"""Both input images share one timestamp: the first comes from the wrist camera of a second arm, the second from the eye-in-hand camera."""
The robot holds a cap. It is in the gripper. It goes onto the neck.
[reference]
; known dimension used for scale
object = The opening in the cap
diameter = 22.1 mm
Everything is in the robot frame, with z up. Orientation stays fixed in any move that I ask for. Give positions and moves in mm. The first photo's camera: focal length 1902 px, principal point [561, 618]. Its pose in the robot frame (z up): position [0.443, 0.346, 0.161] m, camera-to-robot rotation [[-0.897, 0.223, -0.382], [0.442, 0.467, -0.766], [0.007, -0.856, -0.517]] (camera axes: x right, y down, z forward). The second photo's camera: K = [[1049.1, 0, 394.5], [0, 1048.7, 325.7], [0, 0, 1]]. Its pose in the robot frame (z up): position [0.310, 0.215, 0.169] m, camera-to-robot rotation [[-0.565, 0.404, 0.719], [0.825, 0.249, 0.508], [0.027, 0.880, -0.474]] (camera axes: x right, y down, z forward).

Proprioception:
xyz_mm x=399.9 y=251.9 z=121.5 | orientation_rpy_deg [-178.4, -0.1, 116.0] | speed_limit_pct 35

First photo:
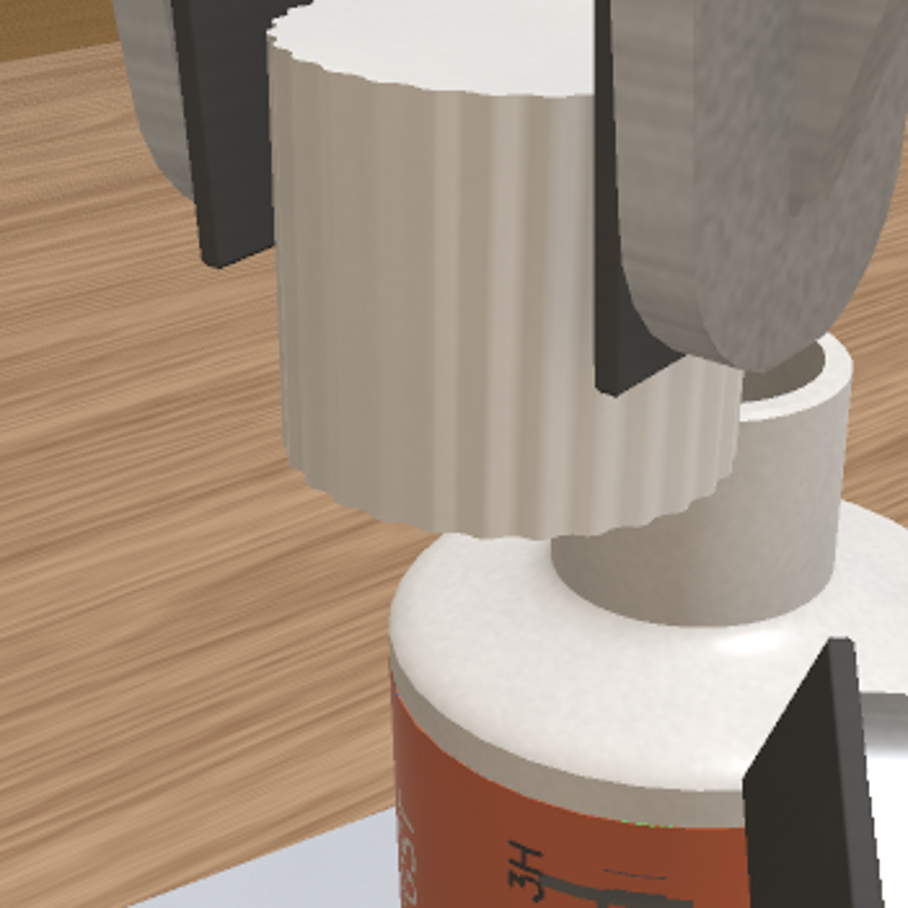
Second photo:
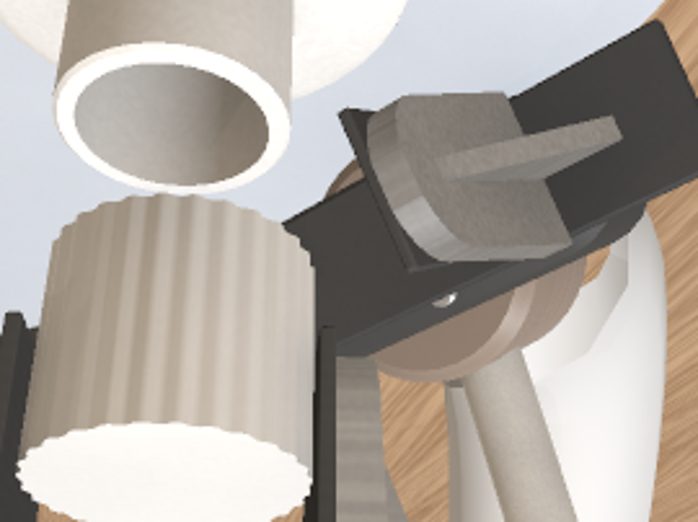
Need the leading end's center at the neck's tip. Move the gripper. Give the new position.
x=380.9 y=242.0 z=119.7
